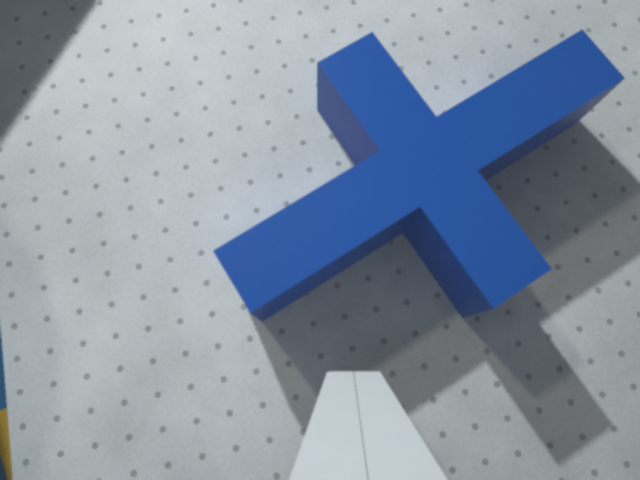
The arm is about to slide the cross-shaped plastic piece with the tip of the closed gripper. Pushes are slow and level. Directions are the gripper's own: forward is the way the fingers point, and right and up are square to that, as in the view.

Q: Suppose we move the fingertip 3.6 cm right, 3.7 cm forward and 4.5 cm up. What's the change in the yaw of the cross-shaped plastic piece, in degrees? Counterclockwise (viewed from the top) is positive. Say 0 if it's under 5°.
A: 25
